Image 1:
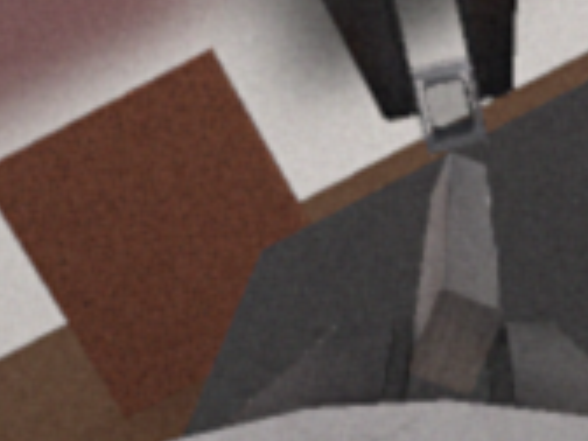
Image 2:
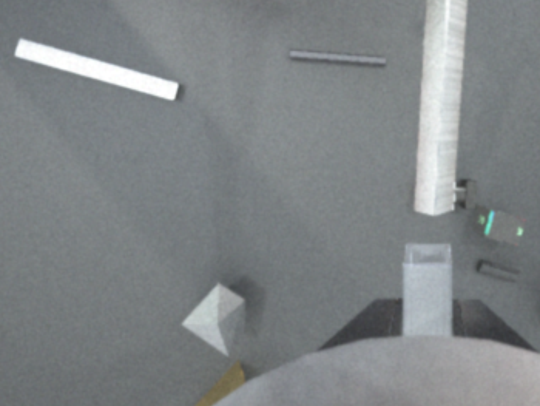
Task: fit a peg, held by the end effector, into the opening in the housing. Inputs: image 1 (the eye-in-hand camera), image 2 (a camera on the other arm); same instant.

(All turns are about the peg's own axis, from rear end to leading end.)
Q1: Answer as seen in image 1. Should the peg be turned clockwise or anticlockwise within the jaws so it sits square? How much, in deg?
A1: anticlockwise, 20 deg
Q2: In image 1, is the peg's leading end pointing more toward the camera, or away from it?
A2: away
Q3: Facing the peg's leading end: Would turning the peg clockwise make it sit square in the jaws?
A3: yes
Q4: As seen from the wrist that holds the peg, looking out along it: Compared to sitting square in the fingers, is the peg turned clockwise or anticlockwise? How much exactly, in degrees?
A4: clockwise, 20 deg
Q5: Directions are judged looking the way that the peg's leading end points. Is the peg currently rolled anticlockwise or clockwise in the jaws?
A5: clockwise
